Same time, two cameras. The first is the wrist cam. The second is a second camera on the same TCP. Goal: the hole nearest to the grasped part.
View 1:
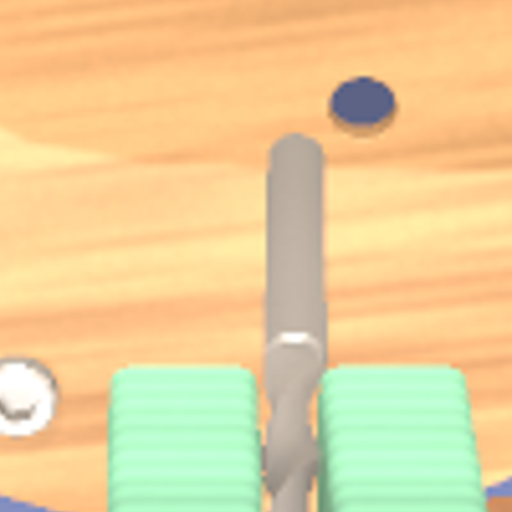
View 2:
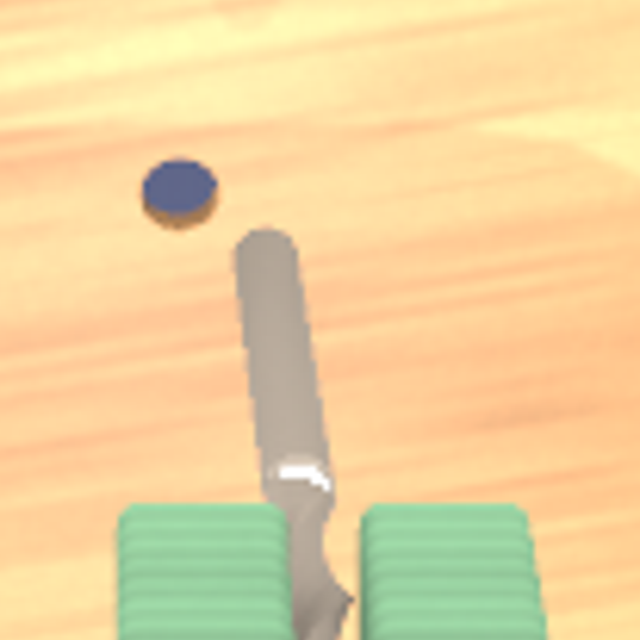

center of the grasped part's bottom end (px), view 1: [296, 156]
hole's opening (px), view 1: [362, 109]
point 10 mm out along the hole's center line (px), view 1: [365, 186]
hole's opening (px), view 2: [179, 194]
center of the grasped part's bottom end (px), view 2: [264, 253]
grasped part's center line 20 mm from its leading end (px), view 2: [293, 455]
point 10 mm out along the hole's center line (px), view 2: [188, 284]
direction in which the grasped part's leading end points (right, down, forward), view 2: [-0.04, -0.40, 0.92]
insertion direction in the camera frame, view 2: [-0.04, -0.40, 0.92]
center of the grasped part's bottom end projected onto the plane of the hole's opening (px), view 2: [256, 195]
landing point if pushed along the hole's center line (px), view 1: [296, 105]

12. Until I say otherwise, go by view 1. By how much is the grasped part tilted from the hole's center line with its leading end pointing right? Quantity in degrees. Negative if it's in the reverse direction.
0

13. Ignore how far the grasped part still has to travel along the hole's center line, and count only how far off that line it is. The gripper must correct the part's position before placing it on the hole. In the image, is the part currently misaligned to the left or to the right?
To the left

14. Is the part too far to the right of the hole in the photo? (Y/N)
N

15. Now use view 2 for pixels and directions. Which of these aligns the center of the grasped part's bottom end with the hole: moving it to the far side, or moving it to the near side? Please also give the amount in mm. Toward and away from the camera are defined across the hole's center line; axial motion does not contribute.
0.6 mm to the near side
